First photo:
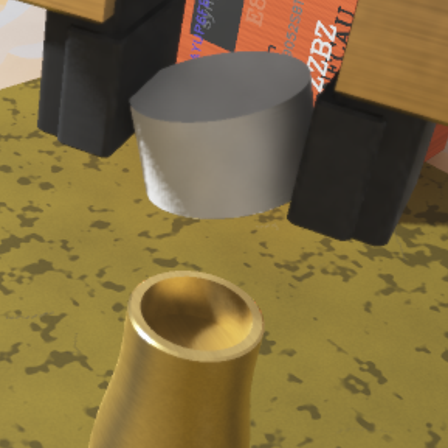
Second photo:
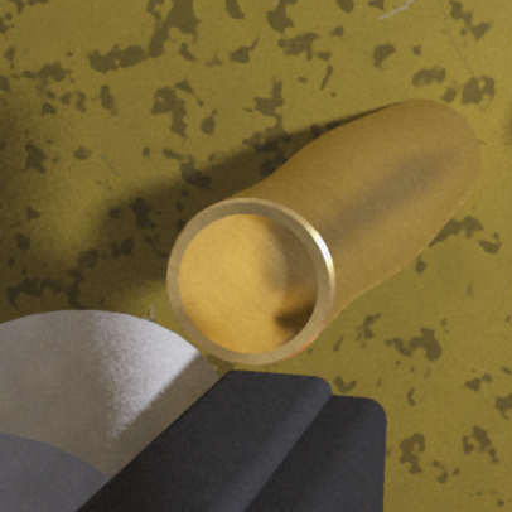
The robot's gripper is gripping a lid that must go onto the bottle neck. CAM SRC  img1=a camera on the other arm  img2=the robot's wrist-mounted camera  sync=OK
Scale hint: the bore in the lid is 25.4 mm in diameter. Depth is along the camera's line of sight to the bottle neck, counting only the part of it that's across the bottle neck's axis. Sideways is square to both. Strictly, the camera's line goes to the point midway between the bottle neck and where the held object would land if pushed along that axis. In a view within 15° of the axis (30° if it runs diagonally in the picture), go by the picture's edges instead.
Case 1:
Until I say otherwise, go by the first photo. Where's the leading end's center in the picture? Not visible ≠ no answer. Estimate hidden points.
[231, 177]

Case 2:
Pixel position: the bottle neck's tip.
[196, 311]

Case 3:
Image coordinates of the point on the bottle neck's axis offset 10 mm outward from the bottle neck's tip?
[205, 266]

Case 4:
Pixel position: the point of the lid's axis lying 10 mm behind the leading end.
[223, 121]

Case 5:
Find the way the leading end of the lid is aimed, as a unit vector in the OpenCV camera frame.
[0.21, 0.88, 0.43]

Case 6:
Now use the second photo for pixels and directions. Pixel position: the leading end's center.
[64, 454]

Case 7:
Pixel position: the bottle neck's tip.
[248, 284]

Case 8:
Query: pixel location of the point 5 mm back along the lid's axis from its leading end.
[28, 497]

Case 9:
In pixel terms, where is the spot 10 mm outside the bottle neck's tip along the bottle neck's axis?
[194, 322]

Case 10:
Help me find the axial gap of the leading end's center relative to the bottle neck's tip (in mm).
26

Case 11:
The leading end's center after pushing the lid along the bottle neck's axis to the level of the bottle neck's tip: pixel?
[245, 312]

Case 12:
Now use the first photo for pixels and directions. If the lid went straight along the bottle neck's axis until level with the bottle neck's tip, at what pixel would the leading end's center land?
[206, 300]

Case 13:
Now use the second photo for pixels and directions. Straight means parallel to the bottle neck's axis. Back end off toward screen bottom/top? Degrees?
Toward screen bottom, 10.7°

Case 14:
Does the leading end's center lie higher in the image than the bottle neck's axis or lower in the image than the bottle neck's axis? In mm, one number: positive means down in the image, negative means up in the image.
3

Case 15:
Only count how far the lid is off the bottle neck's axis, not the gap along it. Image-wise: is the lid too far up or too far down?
Too far down

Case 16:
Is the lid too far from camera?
Yes

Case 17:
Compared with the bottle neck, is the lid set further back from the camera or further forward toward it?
Further back

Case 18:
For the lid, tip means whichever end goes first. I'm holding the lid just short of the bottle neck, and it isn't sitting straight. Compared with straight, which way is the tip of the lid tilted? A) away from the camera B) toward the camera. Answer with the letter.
A

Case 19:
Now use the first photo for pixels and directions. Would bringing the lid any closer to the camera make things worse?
No

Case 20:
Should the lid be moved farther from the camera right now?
No

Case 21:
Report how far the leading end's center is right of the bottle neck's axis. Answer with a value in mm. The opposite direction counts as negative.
1
